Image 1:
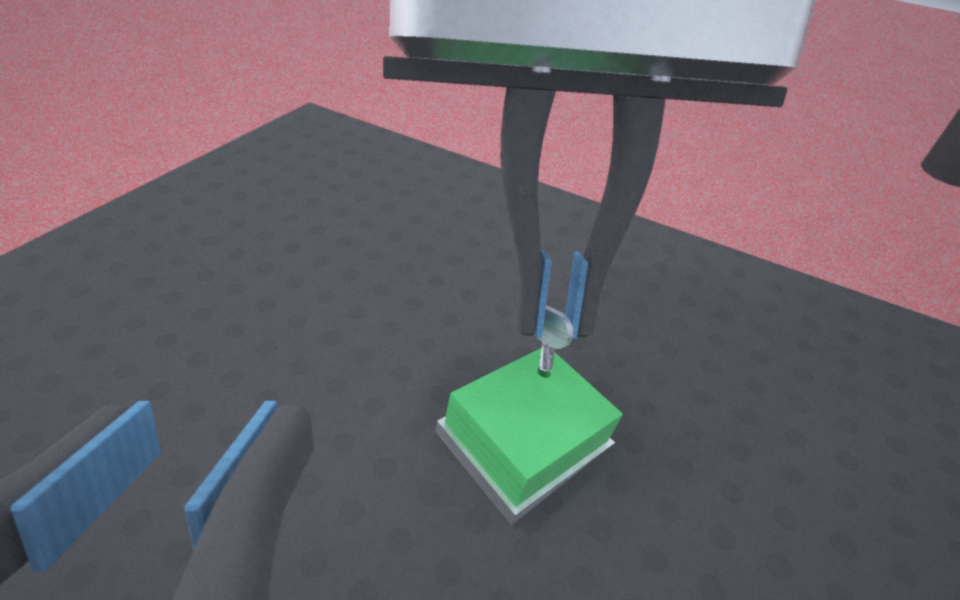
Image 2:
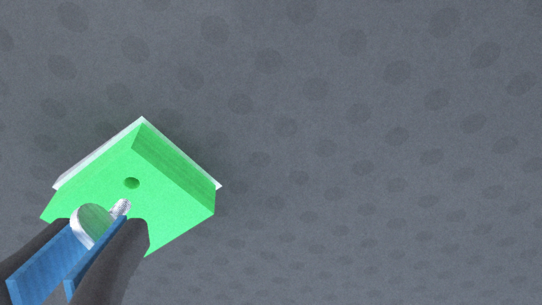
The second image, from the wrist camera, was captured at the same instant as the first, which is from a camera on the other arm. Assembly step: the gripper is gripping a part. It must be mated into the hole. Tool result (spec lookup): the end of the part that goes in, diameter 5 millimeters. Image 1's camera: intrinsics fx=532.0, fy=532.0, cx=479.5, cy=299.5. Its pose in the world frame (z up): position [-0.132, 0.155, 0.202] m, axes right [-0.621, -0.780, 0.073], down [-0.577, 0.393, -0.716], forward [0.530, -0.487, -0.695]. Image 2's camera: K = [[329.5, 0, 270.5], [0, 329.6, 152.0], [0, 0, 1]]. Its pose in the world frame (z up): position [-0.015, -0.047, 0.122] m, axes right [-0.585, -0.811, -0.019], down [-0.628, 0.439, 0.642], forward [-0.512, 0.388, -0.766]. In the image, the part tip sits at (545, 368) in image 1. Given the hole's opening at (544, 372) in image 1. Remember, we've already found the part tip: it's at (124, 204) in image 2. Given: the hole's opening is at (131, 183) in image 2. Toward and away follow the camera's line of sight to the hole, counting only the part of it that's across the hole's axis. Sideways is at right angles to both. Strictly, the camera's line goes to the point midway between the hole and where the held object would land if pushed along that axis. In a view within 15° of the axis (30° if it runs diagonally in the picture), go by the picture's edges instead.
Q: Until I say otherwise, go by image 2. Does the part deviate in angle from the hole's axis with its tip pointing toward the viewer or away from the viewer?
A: away
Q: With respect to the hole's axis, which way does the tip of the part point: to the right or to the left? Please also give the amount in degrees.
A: right, 12 deg
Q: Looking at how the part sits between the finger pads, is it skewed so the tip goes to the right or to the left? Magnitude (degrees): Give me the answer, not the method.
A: 0 deg
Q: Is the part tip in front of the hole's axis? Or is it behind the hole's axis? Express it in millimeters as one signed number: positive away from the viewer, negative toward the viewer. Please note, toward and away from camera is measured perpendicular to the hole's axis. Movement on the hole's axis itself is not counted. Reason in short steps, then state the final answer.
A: Image 2: tip at (124, 204), hole at (131, 183)
Image 1: tip at (545, 368), hole at (544, 372)
Let g be the gap along the axis, d the offset away from image 2's camera, and s the offset to the right in image 2
s ≈ 0.3 mm
In image 2 it looks 7.5 mm out along the axis: 0.69 g + 0.73 d = 7.5
In image 1 it looks 1.6 mm out along the axis: 0.72 g - 0.69 d - 0.06 s = 1.6
Solving: g = 6.3 mm, d = 4.3 mm
So: +4.3
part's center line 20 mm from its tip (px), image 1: (552, 320)
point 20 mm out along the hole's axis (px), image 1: (558, 335)
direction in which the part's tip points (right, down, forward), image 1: [-0.07, 0.92, 0.39]
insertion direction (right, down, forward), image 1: [-0.18, 0.76, 0.62]
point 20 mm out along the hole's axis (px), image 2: (115, 225)
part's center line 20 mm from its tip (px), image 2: (96, 236)
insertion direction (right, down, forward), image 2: [-0.09, -0.58, 0.81]
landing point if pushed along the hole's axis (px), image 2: (129, 191)
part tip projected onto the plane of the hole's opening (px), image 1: (541, 379)
